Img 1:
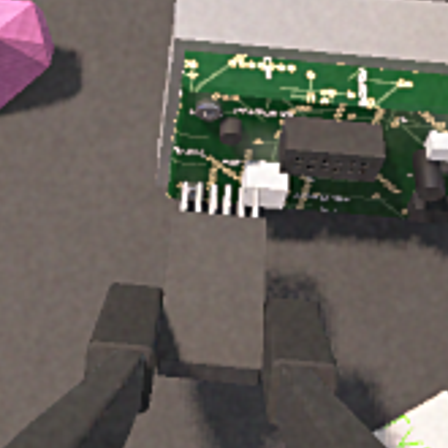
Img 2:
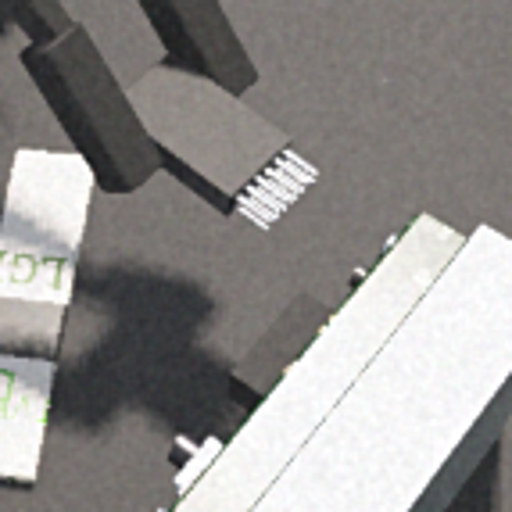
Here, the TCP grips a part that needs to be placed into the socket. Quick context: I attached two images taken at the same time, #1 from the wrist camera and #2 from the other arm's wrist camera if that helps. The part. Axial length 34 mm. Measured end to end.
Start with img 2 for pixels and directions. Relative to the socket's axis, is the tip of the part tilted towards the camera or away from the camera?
away
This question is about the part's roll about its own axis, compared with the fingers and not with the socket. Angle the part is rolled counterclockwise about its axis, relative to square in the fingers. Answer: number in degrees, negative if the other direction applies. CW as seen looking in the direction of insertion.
0
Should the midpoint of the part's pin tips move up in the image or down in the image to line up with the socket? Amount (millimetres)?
down, 21.6 mm
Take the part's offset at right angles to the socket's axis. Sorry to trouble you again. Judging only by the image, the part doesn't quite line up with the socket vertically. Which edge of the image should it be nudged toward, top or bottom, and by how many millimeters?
Bottom, 21.6 mm
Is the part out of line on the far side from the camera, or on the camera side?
On the far side from the camera, 5.6 mm.
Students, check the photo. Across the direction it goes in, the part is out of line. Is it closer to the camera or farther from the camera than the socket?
Farther
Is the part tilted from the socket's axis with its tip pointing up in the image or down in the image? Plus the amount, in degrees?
down, 4°
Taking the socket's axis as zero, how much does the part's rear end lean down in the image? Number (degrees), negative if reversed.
-4
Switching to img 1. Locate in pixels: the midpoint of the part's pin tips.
[220, 191]
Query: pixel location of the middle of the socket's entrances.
[331, 165]
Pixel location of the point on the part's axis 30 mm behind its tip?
[209, 348]
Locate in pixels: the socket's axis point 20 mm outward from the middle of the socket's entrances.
[337, 261]
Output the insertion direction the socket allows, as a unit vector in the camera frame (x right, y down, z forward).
[0.04, -0.74, 0.67]
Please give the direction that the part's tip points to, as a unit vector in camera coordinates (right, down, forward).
[0.08, -0.69, 0.72]
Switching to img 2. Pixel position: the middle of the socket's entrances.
[264, 343]
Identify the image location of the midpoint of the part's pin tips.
[291, 201]
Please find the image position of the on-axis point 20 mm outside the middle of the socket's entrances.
[166, 275]
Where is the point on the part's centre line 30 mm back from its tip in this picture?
[155, 100]
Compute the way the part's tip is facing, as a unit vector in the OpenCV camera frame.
[0.74, 0.58, -0.33]
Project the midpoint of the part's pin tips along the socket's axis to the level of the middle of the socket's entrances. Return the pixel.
[345, 236]
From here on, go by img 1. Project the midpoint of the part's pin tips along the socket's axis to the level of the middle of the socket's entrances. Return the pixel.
[222, 141]
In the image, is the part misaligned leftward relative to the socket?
Yes
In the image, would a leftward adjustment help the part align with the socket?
No
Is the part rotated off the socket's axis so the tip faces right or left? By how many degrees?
right, 2°
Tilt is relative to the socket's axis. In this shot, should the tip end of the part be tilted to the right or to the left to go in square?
It should be tilted to the left.
